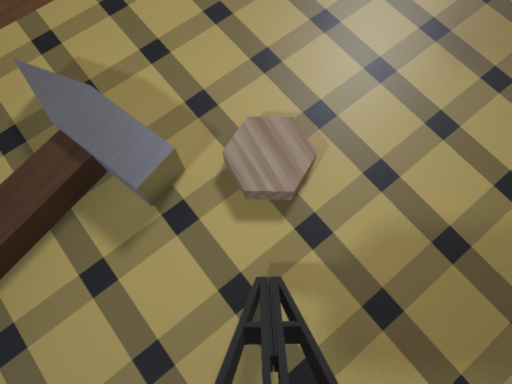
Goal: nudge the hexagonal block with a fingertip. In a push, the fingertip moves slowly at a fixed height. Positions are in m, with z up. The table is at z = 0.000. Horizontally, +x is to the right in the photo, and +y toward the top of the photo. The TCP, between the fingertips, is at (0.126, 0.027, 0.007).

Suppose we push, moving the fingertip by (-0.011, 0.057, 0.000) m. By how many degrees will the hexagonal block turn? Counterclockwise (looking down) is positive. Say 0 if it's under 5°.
-20

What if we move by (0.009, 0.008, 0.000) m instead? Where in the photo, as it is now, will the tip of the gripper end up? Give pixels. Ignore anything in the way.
(288, 265)
